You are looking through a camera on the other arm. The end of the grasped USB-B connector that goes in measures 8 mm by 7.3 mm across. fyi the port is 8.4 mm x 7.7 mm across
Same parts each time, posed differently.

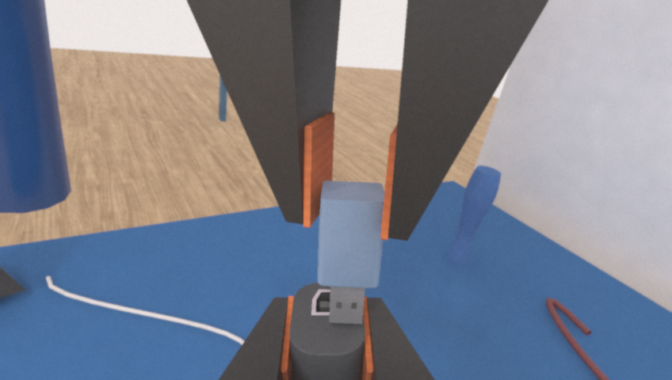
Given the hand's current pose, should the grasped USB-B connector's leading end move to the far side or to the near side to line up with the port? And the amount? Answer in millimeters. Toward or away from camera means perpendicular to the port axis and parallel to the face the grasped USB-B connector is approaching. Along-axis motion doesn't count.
far side, 7.0 mm

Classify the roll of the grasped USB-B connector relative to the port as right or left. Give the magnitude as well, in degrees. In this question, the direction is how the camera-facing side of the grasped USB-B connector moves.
left, 2.0 degrees

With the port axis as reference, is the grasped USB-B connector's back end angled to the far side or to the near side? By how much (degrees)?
far side, 2.7 degrees

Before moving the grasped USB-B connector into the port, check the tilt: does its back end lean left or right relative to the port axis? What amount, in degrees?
right, 1.2 degrees

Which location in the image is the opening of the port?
[331, 302]

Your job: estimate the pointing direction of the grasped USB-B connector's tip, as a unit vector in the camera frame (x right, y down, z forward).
[-0.04, 0.91, 0.41]

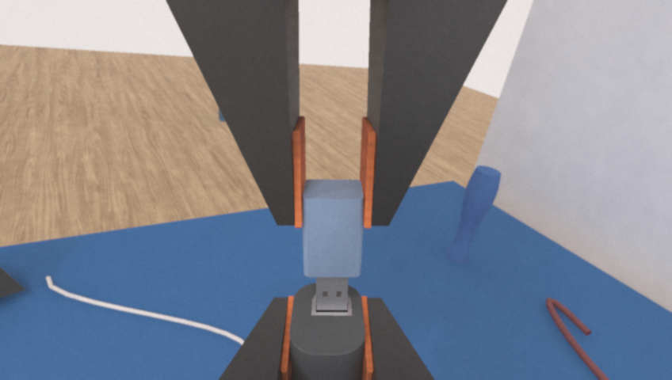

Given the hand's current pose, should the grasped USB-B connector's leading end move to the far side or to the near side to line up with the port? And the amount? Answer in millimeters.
0.0 mm

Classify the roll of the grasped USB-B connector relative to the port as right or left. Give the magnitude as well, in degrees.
0.0 degrees

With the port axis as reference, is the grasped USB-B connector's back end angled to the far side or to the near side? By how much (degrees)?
0.0 degrees

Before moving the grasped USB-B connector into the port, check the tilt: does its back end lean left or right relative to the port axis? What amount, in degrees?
0.0 degrees

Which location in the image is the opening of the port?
[331, 302]

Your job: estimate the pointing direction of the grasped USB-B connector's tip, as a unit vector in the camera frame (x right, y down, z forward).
[-0.02, 0.89, 0.45]

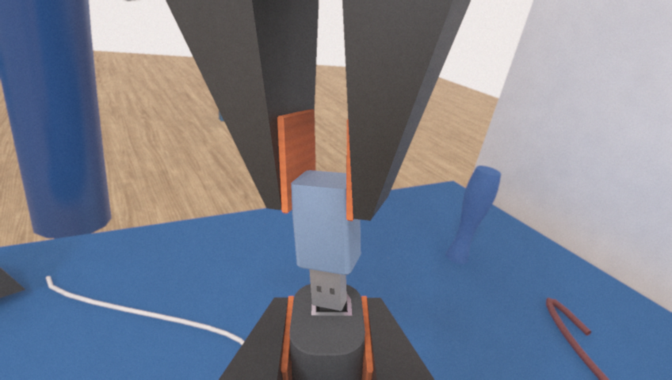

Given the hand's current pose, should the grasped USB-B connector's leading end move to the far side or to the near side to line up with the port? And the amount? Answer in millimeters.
far side, 2.1 mm

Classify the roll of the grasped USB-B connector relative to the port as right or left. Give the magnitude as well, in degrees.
left, 20.0 degrees

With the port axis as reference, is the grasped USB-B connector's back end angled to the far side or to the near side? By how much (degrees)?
far side, 4.8 degrees

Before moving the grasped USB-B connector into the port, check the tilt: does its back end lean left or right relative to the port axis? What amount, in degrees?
left, 3.1 degrees

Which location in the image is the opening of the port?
[331, 302]

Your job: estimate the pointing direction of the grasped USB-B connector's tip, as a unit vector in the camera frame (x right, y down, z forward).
[0.04, 0.93, 0.37]

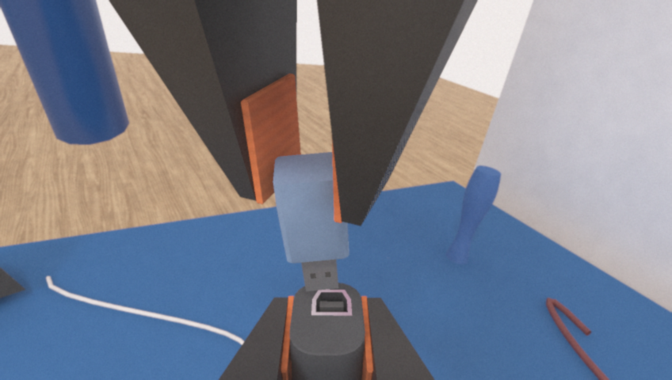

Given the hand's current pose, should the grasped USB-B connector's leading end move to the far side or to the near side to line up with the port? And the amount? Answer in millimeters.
far side, 3.1 mm

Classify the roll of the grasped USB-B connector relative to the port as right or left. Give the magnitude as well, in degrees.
right, 3.1 degrees

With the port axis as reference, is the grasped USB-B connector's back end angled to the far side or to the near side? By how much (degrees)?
near side, 11.0 degrees

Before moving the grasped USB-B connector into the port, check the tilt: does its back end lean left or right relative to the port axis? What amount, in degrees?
left, 4.4 degrees

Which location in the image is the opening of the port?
[331, 302]

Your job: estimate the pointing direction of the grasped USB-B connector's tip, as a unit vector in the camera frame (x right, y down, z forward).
[0.06, 0.79, 0.61]

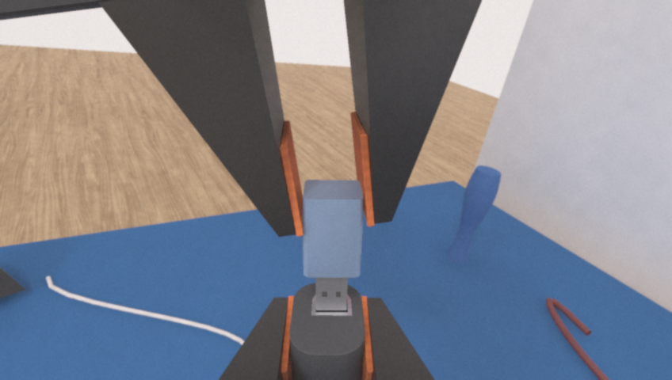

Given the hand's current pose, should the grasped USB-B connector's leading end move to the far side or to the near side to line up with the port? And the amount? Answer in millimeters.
near side, 0.1 mm

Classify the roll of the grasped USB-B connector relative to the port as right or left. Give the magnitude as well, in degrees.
0.0 degrees

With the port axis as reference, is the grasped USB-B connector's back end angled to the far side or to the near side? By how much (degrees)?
0.0 degrees

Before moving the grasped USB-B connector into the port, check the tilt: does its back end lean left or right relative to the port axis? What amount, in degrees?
right, 0.1 degrees

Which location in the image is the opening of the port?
[331, 302]

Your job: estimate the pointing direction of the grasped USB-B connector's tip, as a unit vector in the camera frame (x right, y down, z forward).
[-0.02, 0.89, 0.45]
